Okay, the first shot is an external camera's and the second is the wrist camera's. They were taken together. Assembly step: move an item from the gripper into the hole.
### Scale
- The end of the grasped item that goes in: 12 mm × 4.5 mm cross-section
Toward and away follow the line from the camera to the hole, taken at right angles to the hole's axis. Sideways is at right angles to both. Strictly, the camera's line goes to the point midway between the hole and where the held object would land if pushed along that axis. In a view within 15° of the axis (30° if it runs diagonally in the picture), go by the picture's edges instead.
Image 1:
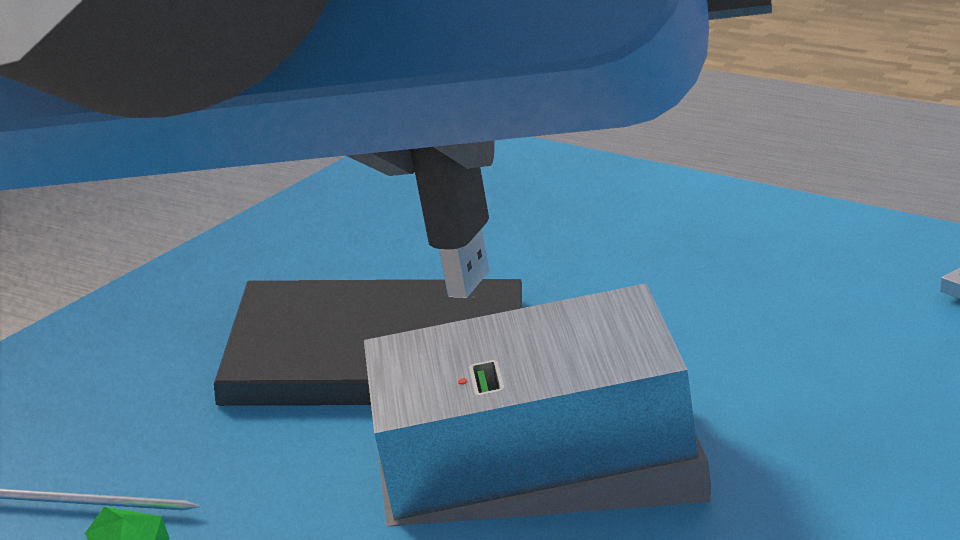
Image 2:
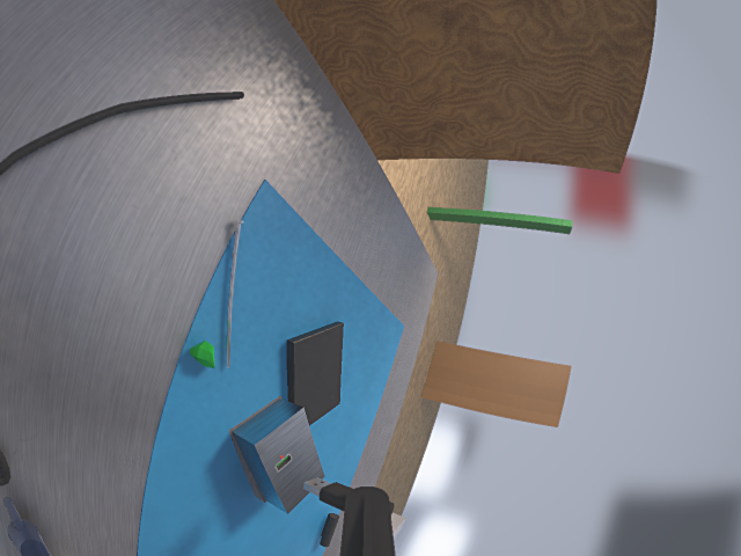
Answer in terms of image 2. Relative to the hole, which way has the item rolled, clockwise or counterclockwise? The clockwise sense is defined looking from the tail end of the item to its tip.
Clockwise
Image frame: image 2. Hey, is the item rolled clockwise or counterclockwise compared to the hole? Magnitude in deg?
30° clockwise
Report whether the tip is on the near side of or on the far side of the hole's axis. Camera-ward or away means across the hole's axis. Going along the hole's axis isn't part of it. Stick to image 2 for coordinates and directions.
Near side
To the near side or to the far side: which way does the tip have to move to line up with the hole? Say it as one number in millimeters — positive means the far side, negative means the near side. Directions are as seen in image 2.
2
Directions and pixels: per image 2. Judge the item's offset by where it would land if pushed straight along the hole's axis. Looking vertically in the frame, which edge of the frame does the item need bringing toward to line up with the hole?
The top edge
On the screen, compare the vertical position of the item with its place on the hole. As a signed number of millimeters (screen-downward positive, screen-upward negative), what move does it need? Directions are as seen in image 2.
-4 mm
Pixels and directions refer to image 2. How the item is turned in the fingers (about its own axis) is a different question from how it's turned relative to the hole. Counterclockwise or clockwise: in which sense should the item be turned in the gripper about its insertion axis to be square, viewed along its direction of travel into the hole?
Counterclockwise
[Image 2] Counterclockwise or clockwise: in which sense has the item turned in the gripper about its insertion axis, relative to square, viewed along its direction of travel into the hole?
Clockwise
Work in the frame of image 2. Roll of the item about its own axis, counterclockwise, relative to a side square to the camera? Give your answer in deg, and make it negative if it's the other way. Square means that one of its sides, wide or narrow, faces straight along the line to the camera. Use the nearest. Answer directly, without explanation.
31
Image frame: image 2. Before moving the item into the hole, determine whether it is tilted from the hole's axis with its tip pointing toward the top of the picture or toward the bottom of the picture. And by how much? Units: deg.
0°
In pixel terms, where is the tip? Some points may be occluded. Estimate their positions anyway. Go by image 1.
(469, 284)
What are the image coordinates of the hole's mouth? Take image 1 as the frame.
(486, 377)
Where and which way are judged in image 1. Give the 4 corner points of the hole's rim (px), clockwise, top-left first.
(472, 366), (493, 361), (500, 388), (478, 393)
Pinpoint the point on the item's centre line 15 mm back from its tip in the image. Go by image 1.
(457, 219)
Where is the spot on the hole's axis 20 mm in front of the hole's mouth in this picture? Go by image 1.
(471, 296)
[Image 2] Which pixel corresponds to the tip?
(310, 482)
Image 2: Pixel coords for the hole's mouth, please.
(283, 462)
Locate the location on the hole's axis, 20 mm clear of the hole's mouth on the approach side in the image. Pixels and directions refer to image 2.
(308, 474)
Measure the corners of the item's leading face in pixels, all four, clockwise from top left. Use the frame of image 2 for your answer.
(303, 482), (317, 477), (316, 483), (302, 488)
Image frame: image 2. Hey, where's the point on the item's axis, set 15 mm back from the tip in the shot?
(332, 492)
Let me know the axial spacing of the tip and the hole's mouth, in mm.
25
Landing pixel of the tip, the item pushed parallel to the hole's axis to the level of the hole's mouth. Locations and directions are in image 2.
(278, 466)
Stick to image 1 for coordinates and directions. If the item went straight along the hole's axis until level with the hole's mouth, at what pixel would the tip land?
(488, 387)
